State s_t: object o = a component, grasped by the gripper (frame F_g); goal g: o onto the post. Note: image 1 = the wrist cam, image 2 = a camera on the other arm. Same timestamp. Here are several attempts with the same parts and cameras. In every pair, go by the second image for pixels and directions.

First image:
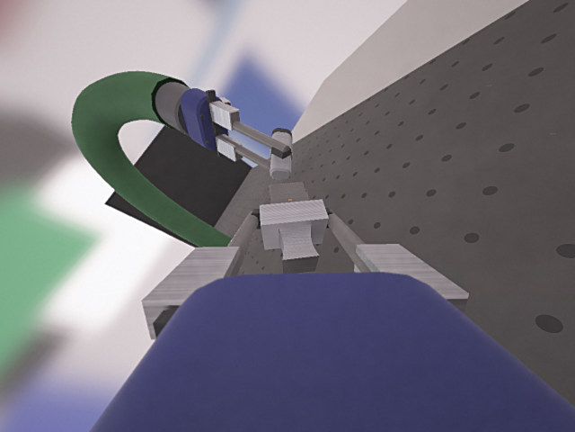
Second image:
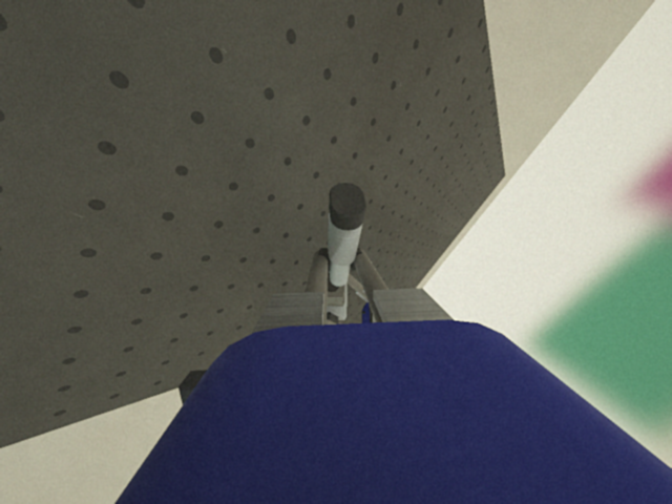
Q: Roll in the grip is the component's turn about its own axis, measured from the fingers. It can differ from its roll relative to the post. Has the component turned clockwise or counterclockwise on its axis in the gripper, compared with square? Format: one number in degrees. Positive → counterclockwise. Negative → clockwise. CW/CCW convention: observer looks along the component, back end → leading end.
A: -0.1
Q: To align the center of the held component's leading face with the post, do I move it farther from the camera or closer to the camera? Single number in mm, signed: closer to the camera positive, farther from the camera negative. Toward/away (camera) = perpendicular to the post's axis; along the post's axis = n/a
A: 5.8
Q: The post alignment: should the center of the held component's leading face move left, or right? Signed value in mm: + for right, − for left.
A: 5.2
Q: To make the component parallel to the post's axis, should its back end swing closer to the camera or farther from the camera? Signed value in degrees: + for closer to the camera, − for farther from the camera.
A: 7.4
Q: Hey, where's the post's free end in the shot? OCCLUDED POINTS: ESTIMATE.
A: (338, 275)

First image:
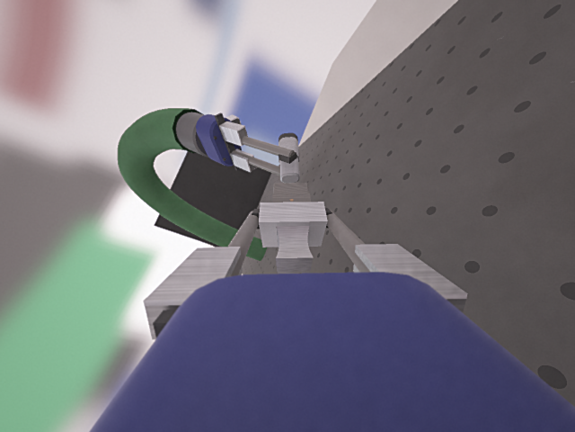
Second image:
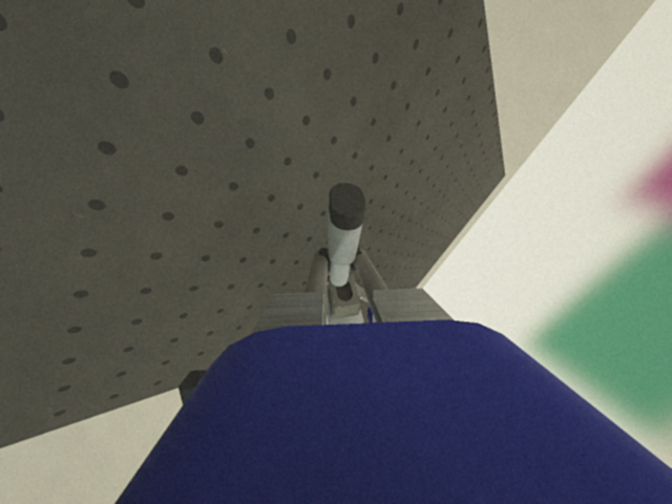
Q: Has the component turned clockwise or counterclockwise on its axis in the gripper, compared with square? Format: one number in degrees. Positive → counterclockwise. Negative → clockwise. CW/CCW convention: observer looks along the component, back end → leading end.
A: 0.0
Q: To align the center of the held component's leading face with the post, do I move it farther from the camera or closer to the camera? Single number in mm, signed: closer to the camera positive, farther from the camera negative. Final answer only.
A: 2.0
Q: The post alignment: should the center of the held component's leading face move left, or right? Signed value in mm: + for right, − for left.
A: -7.5
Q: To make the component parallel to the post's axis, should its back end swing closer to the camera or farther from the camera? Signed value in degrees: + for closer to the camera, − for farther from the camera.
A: 0.0
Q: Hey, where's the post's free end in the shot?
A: (338, 275)

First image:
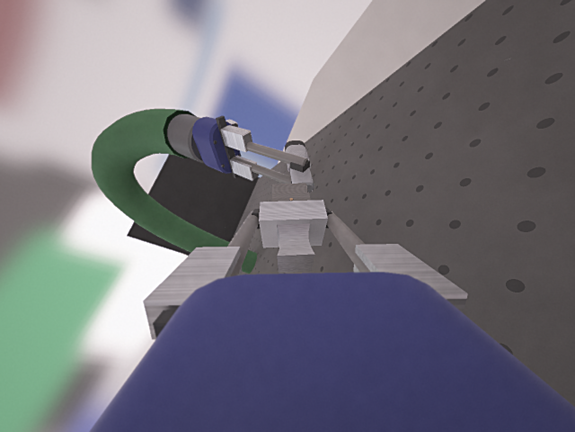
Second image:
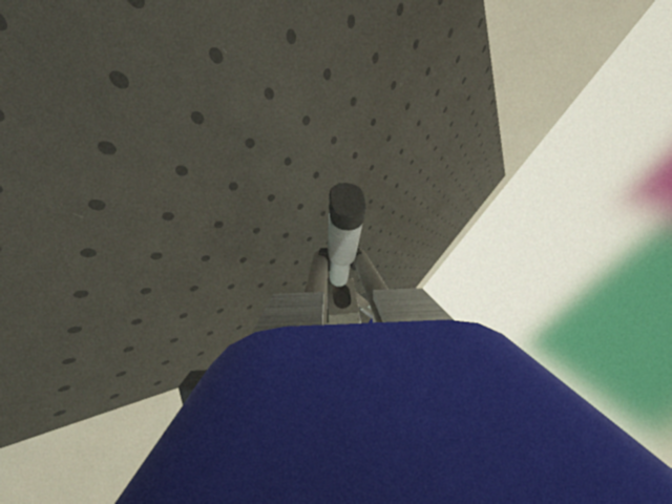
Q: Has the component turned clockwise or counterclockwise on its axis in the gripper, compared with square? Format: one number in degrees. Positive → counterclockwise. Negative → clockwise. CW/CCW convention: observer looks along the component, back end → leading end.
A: 0.1
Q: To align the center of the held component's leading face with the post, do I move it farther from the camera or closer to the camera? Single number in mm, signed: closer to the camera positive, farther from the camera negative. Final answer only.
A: -14.5
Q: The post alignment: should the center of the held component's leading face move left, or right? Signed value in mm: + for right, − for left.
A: -5.6
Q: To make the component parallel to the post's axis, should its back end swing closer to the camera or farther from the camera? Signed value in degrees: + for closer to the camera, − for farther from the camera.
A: -1.9
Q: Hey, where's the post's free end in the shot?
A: (338, 275)

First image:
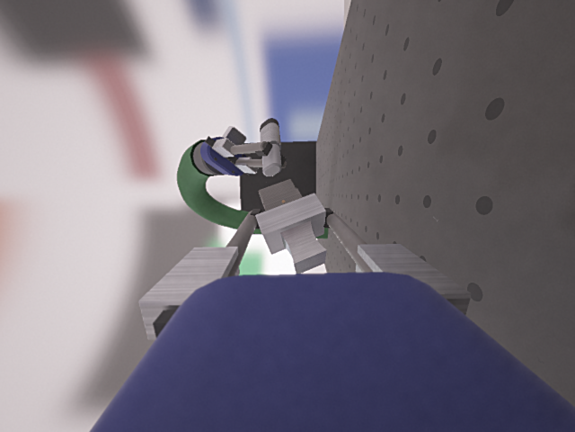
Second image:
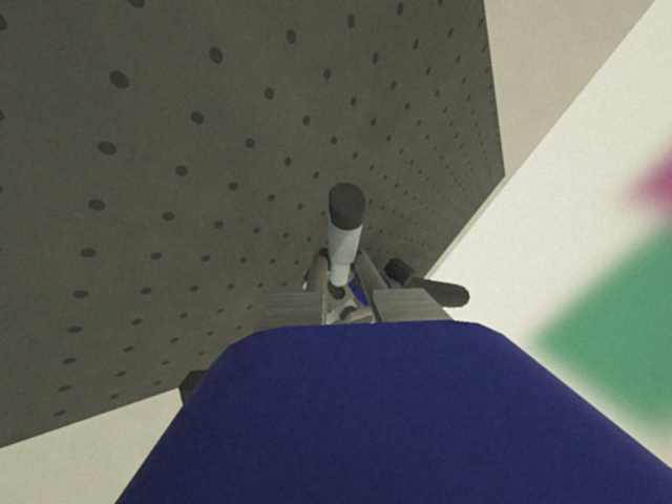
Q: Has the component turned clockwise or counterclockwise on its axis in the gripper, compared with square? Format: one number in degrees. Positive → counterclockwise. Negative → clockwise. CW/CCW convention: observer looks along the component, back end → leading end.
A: 7.2
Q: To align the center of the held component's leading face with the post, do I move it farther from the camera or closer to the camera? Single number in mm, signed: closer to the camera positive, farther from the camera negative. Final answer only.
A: 4.0
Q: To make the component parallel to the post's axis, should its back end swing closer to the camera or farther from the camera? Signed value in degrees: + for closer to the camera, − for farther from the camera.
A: 12.6
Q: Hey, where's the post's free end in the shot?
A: (338, 275)
